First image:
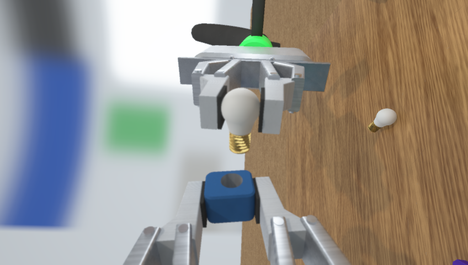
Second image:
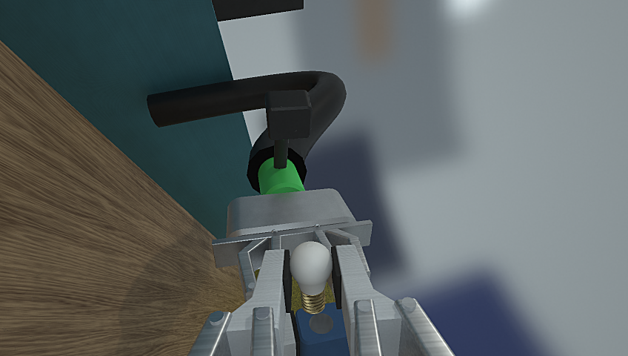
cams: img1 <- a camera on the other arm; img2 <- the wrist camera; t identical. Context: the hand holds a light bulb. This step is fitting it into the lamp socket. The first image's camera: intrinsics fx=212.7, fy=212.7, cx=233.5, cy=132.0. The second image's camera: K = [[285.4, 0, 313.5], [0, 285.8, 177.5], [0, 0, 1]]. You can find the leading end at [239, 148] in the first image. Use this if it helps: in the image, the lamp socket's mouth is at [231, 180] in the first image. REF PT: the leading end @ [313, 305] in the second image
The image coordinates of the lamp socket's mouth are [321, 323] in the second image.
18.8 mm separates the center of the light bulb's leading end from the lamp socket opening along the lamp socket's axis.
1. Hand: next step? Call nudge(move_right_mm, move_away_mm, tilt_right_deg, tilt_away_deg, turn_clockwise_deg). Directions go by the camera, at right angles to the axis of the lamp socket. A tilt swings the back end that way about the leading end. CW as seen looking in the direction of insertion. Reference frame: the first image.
nudge(-5.2, -4.9, -3, 1, 0)
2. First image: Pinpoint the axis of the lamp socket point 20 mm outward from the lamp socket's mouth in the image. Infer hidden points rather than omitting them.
[230, 151]
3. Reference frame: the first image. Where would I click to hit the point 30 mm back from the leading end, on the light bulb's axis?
[241, 98]
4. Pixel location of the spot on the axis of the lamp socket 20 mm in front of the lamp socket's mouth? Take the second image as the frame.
[321, 294]
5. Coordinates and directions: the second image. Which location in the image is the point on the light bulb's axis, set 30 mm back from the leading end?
[310, 254]
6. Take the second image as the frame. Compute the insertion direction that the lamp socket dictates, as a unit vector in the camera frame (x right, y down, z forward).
[0.00, 0.93, 0.38]
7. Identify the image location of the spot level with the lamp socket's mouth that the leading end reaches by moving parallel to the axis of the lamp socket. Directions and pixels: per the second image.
[313, 332]
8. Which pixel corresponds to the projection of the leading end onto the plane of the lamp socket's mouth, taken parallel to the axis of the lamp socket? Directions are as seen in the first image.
[240, 174]
